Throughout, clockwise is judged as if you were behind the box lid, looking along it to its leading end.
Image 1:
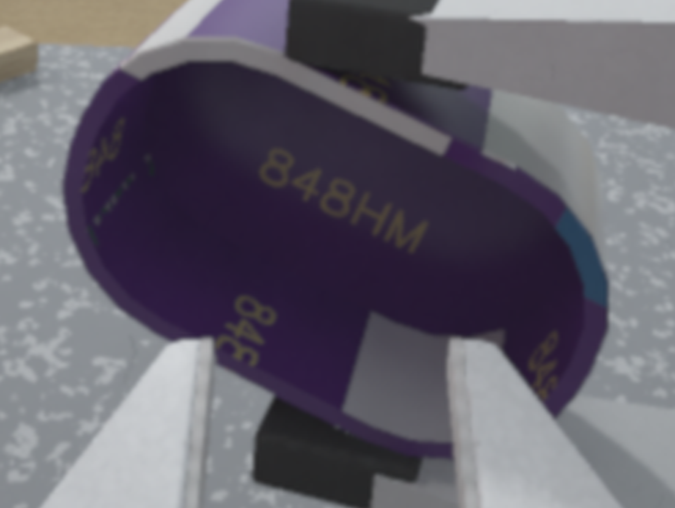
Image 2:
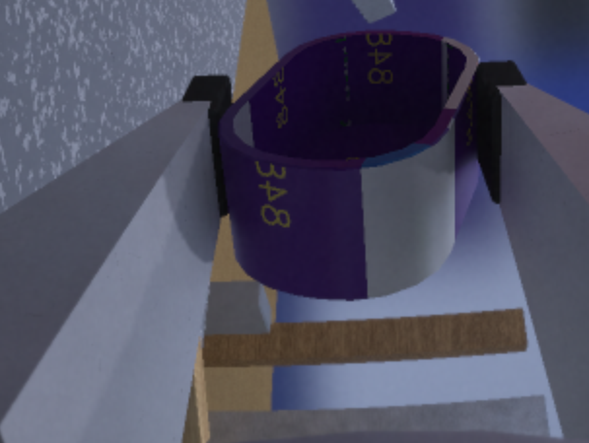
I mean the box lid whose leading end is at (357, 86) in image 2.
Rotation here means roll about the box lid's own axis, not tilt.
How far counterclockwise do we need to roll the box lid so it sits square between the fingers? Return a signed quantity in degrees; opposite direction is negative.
-18.6

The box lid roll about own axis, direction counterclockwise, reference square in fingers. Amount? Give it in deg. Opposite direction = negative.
18.6

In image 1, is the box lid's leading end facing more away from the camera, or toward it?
Toward
